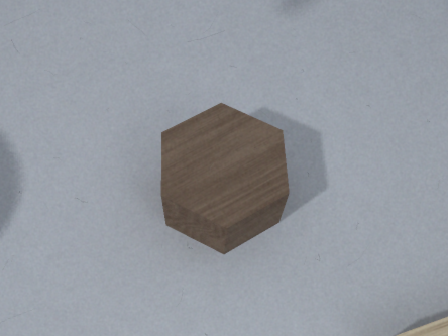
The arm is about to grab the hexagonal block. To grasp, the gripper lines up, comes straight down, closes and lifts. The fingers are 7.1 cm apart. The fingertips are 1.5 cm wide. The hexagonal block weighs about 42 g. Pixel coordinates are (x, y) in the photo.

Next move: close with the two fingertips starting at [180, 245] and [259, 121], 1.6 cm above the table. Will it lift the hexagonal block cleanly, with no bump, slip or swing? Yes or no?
Yes
